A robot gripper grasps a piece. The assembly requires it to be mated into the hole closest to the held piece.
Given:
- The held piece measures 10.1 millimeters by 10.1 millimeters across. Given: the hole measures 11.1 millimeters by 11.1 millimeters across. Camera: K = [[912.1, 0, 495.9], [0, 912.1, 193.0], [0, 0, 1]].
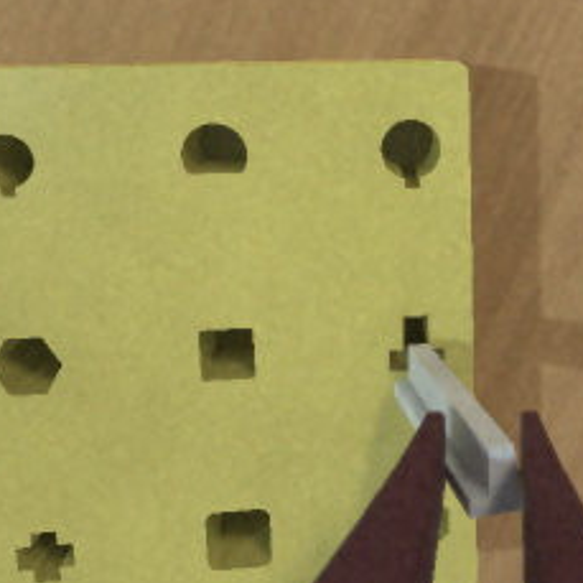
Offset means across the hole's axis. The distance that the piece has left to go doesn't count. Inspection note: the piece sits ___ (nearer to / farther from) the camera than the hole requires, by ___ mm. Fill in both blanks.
Farther from, 4 mm
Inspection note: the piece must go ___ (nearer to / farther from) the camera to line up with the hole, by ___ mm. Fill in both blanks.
Nearer to, 4 mm
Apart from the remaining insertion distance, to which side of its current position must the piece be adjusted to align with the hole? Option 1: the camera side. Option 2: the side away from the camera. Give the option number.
1
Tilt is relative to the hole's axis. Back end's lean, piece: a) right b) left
a
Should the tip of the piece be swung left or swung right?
It should be swung right.
